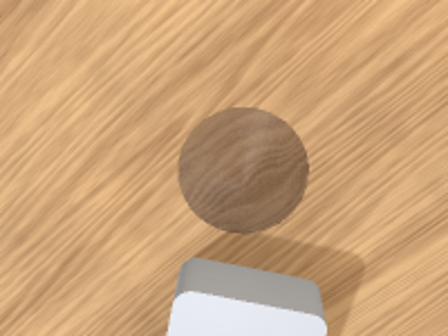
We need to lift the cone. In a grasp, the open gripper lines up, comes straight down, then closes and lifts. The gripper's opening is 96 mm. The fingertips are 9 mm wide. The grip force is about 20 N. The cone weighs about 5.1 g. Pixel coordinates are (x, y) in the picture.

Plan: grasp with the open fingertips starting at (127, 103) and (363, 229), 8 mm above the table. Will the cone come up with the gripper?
No.
